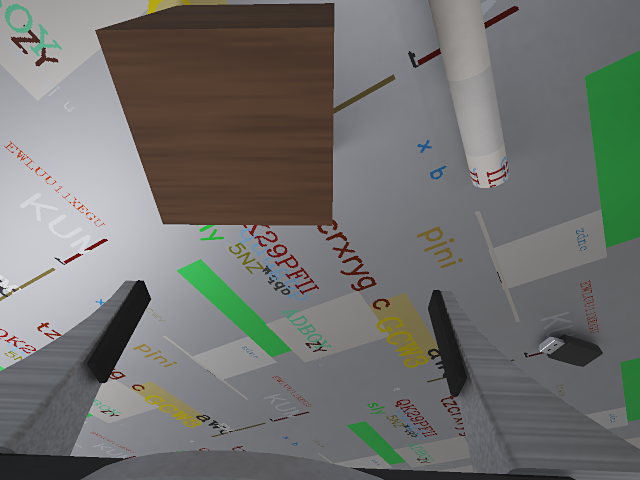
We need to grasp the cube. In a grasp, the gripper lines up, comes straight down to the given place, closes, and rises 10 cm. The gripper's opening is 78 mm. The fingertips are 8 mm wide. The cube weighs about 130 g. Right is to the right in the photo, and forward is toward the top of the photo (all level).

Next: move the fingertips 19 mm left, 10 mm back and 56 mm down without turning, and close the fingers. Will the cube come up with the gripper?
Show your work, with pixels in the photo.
Open fingertips: (164, 209) and (350, 214)
Their height above the table: 37 mm
Way in: clear.
Between the pads: nothing. They close 5 mm to the side of it.
Answer: No
